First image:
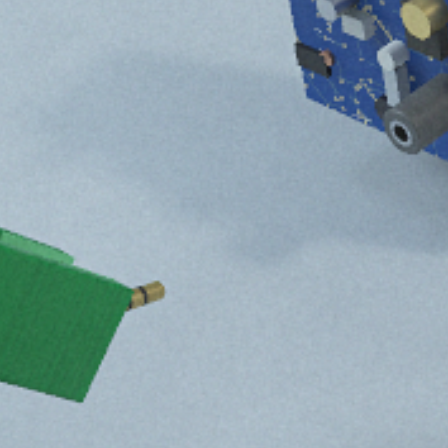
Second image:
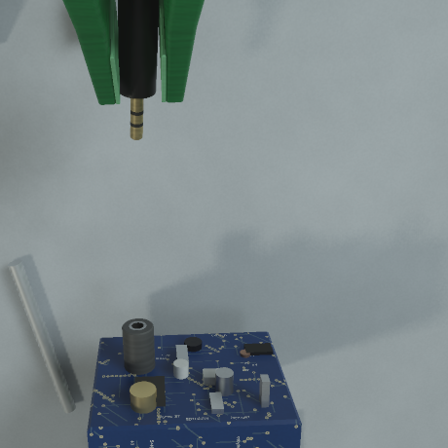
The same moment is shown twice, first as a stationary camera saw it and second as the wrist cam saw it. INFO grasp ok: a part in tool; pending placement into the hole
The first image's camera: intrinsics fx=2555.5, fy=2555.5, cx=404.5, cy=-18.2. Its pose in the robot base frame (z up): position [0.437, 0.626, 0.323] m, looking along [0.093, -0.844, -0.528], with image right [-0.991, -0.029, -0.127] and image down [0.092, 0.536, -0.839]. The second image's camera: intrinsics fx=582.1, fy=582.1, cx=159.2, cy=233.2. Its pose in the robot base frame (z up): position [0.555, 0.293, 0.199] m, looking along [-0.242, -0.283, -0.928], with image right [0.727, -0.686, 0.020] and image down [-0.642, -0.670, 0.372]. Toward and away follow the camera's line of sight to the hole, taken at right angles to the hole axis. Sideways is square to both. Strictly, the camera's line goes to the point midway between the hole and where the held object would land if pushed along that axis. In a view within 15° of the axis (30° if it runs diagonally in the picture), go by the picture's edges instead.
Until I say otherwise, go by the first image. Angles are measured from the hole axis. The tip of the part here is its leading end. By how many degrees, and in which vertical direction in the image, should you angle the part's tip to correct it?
14° up

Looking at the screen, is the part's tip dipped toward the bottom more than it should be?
Yes

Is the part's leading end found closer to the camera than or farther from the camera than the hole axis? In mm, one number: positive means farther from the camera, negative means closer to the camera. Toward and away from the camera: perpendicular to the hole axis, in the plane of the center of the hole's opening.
1

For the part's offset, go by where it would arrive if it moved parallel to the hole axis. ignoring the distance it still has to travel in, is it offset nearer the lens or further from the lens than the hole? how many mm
further from the lens, 1 mm
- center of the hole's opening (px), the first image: [401, 133]
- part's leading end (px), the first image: [161, 289]
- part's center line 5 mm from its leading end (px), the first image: [138, 296]
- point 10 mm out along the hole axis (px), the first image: [365, 159]
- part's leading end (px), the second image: [136, 138]
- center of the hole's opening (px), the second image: [137, 325]
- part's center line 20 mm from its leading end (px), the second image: [137, 68]
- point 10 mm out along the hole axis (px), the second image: [136, 297]
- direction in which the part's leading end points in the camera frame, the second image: [-0.04, 0.79, 0.61]
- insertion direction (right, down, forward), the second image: [0.03, 0.93, 0.37]
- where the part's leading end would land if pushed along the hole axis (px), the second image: [145, 327]
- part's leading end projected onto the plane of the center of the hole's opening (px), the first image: [391, 123]

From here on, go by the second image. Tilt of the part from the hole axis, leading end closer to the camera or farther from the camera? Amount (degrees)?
16° farther
